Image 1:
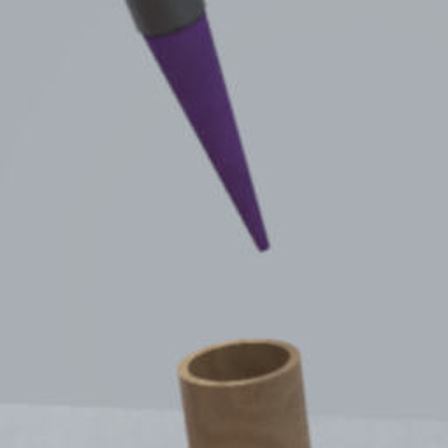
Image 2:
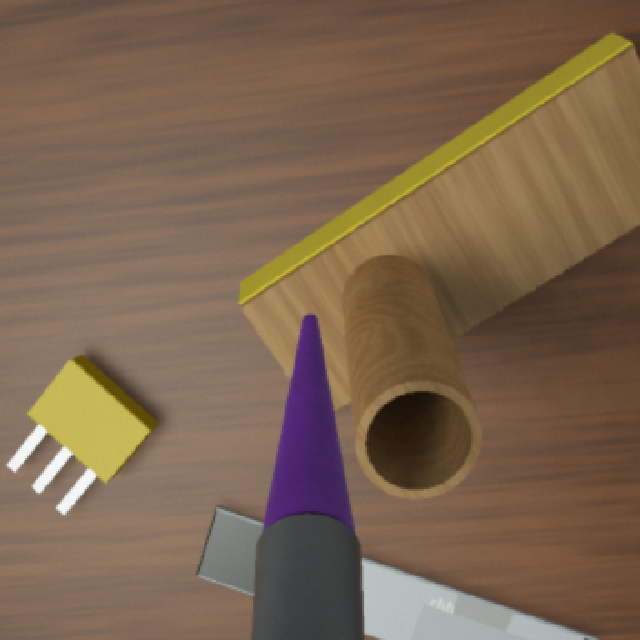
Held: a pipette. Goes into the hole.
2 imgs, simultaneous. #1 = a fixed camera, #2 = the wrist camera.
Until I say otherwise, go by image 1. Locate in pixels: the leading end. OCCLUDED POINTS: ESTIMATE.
(264, 248)
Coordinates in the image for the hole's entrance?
(238, 361)
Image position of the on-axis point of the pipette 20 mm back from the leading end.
(226, 153)
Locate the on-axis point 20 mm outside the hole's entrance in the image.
(224, 247)
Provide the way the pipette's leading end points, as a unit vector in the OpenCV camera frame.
[0.30, 0.81, 0.50]
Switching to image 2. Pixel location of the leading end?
(310, 320)
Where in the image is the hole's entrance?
(418, 441)
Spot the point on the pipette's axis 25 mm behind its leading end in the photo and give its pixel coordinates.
(309, 432)
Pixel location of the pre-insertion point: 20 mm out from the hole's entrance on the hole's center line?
(430, 495)
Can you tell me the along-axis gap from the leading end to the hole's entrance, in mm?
10.0 mm
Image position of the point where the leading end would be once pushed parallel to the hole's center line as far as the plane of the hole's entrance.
(309, 300)
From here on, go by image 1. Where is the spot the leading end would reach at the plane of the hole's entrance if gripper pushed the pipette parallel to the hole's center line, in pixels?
(270, 300)
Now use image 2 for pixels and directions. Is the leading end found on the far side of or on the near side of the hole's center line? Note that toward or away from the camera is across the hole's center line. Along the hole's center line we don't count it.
Near side
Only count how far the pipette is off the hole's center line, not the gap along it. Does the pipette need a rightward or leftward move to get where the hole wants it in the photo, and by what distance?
Rightward, 13.8 mm
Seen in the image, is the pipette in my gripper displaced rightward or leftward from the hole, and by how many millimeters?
Leftward, 13.8 mm
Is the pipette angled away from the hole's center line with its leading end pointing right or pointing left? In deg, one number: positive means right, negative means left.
3
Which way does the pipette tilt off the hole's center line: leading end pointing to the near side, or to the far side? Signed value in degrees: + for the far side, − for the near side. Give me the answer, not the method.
-16
